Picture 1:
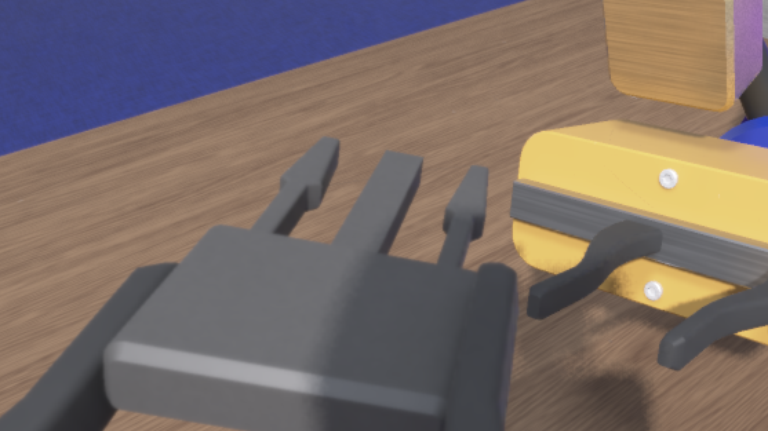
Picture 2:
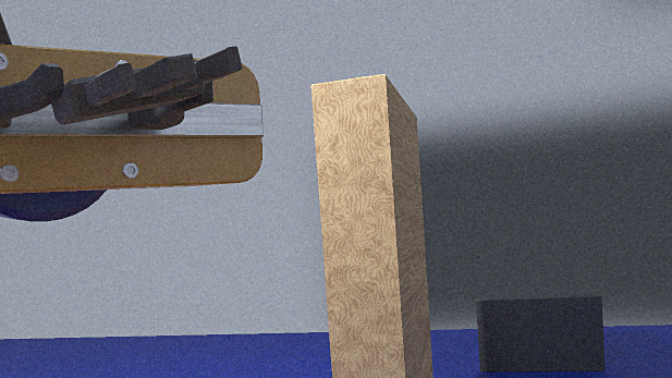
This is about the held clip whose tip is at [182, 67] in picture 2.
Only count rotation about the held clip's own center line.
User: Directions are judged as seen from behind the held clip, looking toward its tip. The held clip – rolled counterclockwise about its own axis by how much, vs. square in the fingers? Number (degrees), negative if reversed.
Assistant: -12

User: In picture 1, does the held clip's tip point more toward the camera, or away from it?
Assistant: Away

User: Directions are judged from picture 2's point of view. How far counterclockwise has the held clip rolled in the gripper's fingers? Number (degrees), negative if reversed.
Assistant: 12

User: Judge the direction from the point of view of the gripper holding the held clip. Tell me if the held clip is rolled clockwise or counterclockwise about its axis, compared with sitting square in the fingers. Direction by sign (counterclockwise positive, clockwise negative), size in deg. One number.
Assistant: -12

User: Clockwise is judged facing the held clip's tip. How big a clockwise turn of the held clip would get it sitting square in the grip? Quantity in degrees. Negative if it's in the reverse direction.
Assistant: 12
